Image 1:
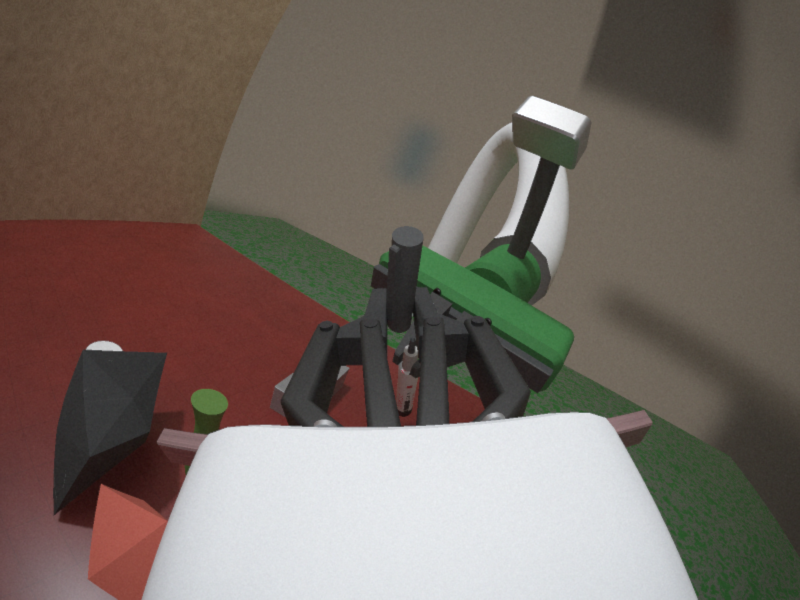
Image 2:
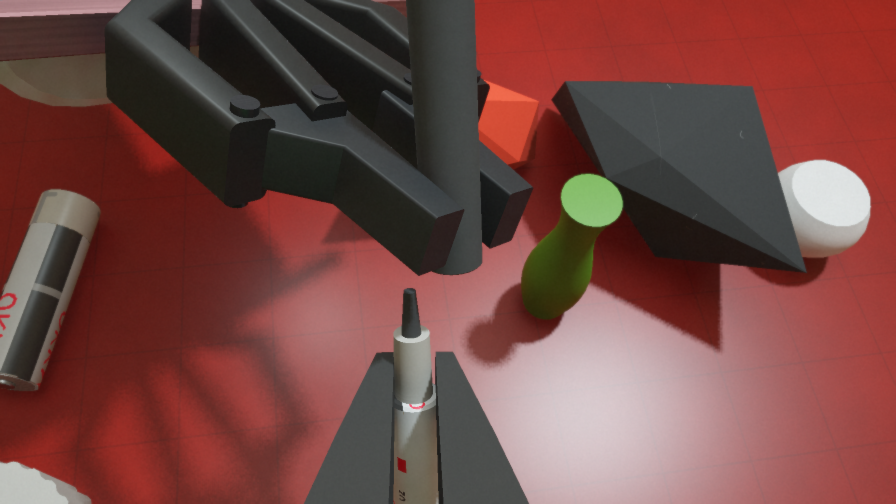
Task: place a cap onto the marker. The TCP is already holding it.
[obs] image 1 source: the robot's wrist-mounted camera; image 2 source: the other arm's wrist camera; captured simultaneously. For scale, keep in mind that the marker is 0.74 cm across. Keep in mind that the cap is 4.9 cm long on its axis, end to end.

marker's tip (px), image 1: (412, 339)
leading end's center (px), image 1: (399, 323)
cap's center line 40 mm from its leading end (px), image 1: (405, 255)
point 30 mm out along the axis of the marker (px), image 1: (418, 293)
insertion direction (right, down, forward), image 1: [-0.04, 0.66, 0.75]
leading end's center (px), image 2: (453, 263)
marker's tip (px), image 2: (409, 290)
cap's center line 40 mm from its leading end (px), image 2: (441, 25)
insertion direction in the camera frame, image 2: [0.02, 0.90, 0.43]
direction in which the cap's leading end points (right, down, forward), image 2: [0.05, 0.91, 0.42]
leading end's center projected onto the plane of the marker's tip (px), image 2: (453, 288)
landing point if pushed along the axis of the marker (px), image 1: (398, 330)
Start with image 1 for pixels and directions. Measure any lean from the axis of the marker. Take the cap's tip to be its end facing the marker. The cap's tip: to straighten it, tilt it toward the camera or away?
Toward, by 2°.
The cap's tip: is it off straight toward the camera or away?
Away, by 2°.
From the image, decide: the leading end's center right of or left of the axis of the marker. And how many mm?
left, 6.6 mm
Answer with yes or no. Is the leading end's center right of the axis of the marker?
no
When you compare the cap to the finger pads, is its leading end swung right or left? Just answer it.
left
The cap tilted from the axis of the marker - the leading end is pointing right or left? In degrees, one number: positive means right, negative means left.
-1
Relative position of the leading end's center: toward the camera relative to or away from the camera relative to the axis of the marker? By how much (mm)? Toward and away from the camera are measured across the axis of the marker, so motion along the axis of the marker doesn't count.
away, 4.3 mm
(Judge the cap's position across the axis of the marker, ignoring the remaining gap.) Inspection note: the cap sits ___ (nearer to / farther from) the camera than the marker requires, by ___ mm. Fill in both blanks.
Farther from, 4.3 mm
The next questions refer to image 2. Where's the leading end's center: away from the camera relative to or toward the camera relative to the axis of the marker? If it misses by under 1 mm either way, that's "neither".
neither
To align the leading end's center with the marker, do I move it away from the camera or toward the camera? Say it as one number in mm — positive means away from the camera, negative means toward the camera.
-0.3
